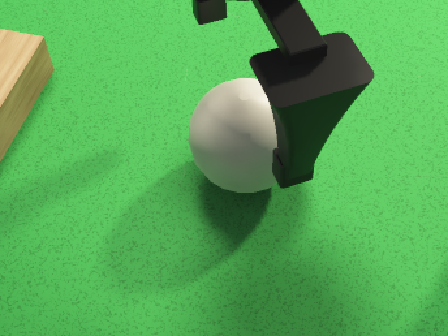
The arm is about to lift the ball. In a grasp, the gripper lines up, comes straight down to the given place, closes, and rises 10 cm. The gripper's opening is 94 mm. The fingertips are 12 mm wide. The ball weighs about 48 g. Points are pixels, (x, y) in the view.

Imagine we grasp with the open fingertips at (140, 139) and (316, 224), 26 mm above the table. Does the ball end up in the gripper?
No.
